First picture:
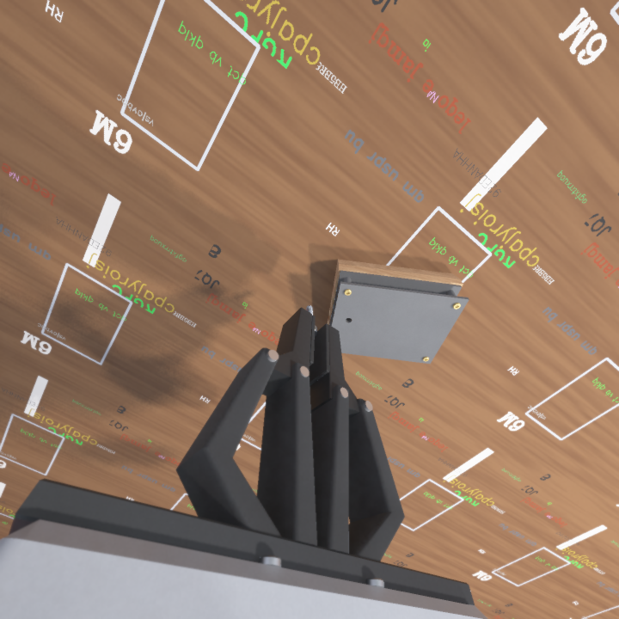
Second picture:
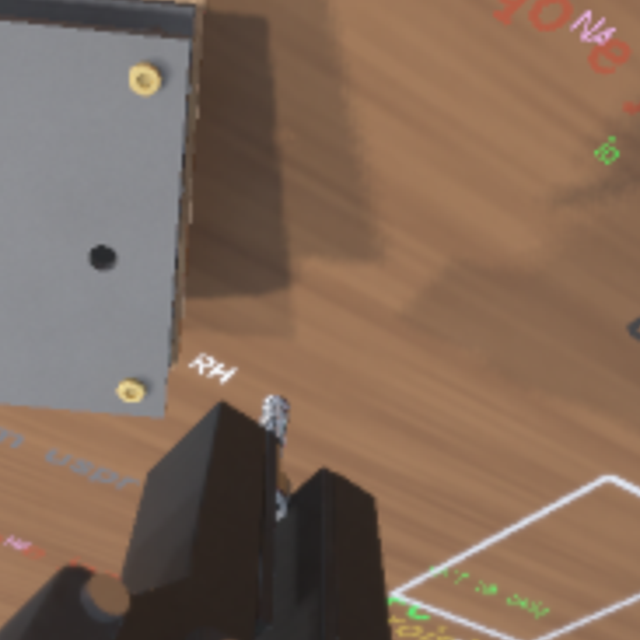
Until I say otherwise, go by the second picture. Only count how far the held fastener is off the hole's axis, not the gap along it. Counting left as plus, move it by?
28 mm
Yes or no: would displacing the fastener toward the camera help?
Yes
